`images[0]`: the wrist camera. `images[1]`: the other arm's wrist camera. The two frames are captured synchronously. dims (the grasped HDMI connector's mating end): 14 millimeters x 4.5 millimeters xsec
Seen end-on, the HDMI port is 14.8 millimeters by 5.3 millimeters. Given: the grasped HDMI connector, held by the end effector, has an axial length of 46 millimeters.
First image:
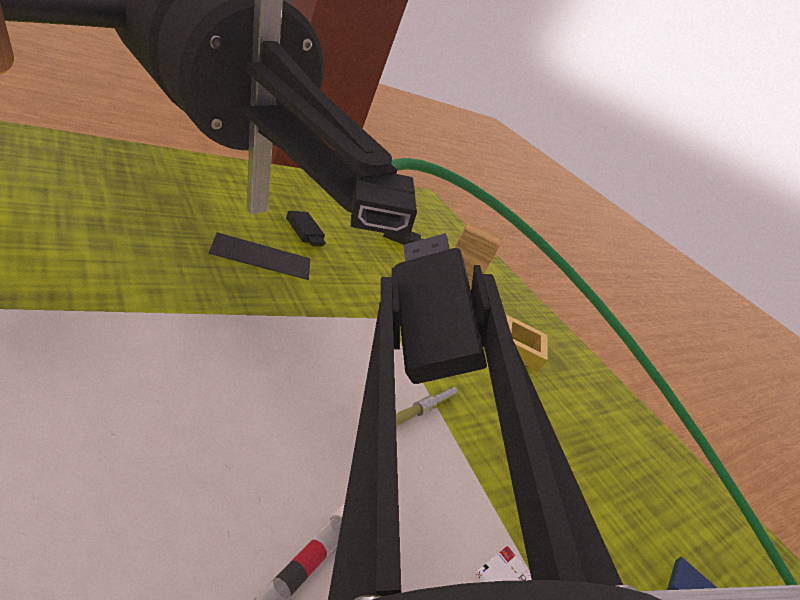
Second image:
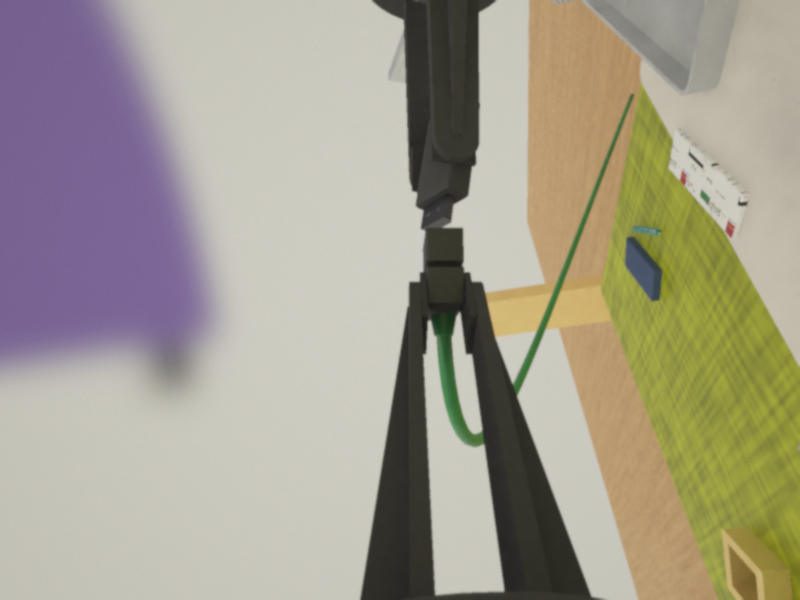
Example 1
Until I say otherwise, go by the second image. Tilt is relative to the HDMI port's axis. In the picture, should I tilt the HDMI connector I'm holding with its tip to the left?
No
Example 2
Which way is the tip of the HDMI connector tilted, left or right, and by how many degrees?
Left, 8.5 degrees
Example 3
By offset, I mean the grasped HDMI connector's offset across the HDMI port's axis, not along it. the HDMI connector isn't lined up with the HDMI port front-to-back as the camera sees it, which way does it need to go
forward, toward the camera
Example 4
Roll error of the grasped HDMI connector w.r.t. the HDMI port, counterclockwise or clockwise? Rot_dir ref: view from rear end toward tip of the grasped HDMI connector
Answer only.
Counterclockwise
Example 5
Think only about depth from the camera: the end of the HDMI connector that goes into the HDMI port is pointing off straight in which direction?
Toward the camera
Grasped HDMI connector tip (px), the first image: (426, 243)
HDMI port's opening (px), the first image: (383, 218)
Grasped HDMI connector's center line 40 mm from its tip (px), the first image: (443, 349)
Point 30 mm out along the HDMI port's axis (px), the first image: (384, 277)
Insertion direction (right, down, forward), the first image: [-0.03, -0.68, 0.74]
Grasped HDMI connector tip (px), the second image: (437, 225)
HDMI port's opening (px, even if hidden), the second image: (441, 239)
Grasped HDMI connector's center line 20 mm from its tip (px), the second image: (444, 174)
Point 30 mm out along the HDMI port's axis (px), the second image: (440, 150)
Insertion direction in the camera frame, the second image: [0.00, 0.98, -0.22]
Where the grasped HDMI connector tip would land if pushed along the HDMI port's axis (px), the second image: (437, 252)
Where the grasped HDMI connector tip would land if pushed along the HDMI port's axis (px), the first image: (423, 225)
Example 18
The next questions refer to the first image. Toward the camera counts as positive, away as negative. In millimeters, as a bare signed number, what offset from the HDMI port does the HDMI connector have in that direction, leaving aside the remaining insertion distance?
-4
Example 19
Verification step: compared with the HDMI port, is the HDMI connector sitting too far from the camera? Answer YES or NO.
YES
